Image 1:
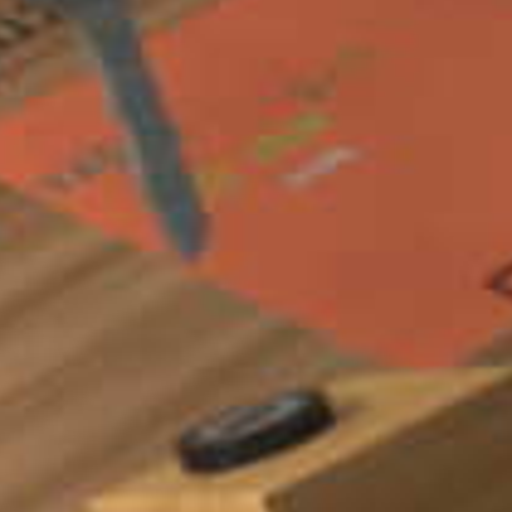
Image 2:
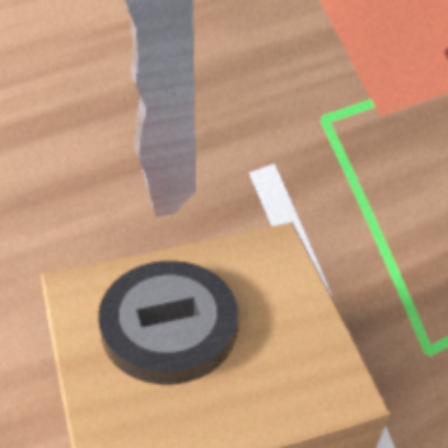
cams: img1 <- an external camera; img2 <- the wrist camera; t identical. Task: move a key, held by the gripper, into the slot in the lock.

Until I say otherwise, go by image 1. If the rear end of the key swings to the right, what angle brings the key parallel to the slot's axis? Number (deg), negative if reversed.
0.0
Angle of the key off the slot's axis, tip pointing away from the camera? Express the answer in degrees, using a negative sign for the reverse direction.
0.0
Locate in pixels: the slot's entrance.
(249, 419)
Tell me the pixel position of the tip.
(188, 260)
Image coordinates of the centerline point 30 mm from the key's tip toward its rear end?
(96, 21)
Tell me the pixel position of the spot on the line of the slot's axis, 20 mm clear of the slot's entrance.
(190, 265)
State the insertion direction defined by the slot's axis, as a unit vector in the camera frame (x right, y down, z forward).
[0.28, 0.89, 0.35]
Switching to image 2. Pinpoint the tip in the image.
(162, 208)
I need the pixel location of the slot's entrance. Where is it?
(167, 312)
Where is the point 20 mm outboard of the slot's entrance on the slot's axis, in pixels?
(162, 211)
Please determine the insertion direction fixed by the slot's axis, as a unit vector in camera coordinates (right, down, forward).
[0.04, 0.78, 0.62]
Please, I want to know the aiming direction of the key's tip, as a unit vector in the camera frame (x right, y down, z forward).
[0.04, 0.78, 0.62]
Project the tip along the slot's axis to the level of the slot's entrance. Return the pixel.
(168, 312)
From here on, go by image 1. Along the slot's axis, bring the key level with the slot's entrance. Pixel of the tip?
(250, 418)
